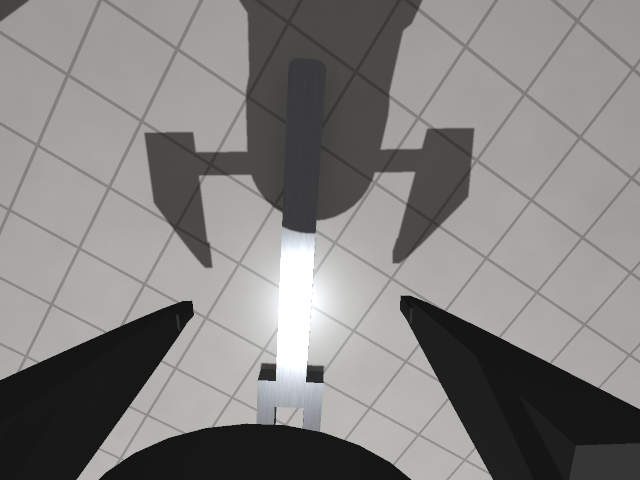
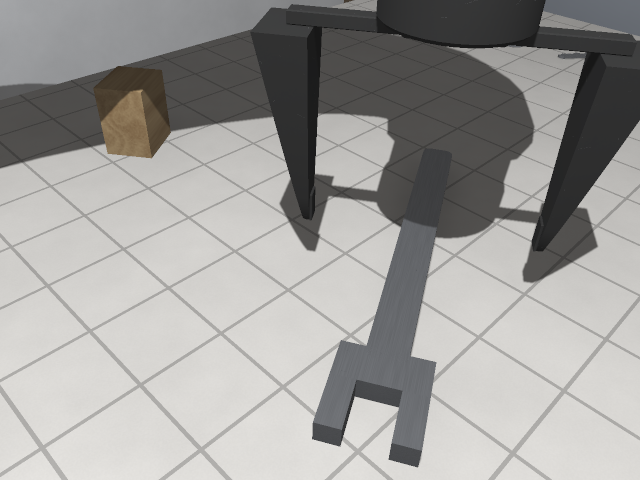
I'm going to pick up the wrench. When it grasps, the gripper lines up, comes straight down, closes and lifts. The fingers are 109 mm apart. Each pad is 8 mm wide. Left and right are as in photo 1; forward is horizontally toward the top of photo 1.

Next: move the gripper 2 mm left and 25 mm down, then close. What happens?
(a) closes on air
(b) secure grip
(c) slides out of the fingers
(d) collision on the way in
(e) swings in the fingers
b
